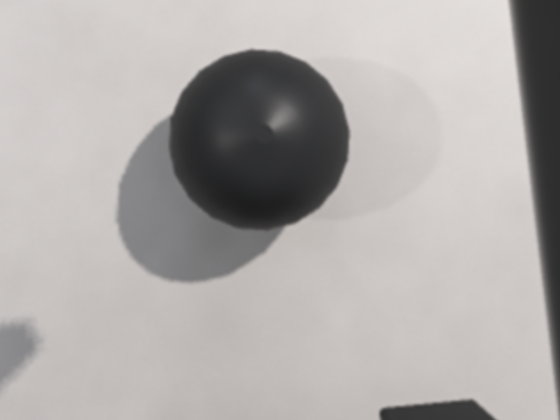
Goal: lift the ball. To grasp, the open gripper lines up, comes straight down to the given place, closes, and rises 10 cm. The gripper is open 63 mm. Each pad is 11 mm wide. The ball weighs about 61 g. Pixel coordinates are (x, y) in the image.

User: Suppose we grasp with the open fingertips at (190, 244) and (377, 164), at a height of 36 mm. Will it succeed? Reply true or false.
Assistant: false
